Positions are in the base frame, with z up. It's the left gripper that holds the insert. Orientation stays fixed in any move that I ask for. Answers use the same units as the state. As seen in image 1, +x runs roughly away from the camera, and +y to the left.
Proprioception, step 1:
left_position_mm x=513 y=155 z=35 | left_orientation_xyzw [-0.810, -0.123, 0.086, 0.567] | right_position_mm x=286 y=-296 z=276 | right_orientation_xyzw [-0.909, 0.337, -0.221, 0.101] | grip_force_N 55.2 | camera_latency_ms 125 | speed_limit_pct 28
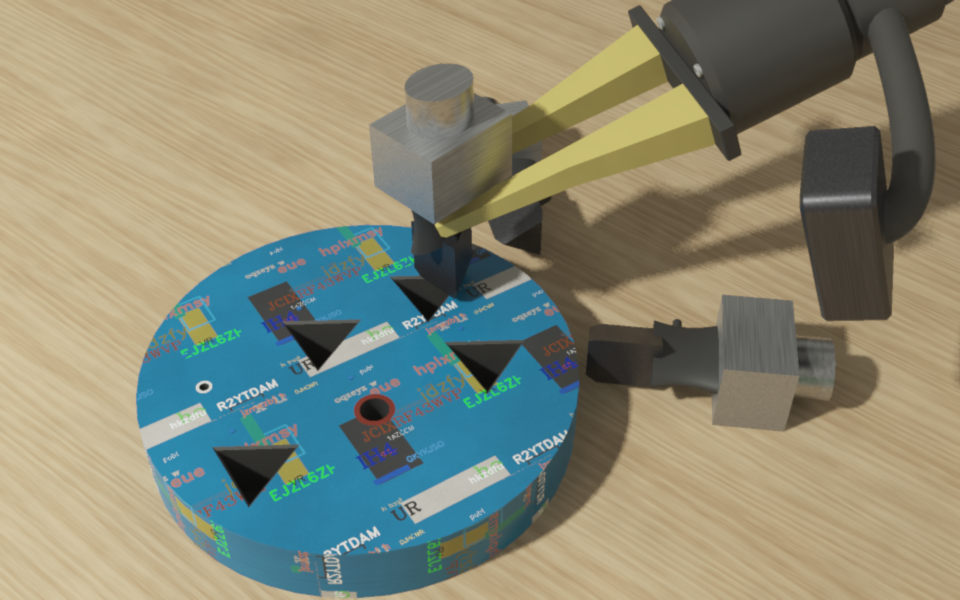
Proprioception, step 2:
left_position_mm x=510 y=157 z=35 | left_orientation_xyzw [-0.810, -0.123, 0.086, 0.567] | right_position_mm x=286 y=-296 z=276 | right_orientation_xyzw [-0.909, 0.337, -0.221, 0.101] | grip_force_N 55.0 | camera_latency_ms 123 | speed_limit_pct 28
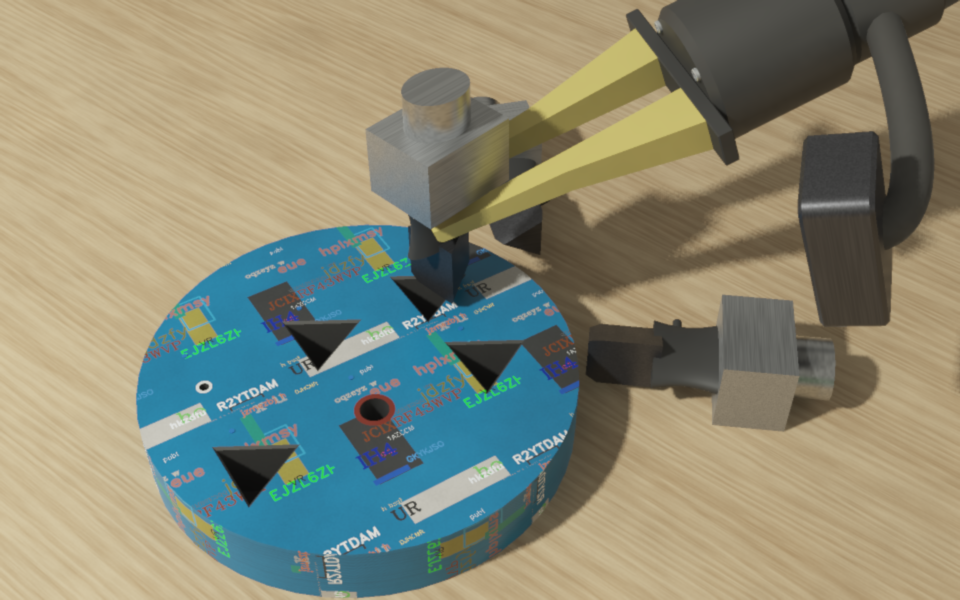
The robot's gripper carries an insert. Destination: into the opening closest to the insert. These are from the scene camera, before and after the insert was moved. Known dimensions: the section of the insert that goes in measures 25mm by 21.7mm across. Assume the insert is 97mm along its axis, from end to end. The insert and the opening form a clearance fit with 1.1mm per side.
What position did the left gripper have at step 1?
x=513 y=155 z=35
